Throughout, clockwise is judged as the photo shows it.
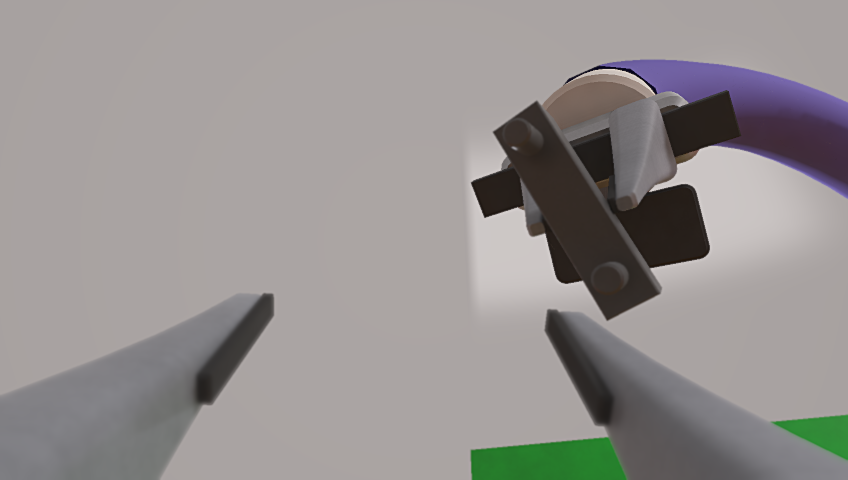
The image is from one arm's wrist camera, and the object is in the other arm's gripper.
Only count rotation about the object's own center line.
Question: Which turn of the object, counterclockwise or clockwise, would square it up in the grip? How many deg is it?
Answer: clockwise, 15°

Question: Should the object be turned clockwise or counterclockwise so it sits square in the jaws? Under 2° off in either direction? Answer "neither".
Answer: clockwise
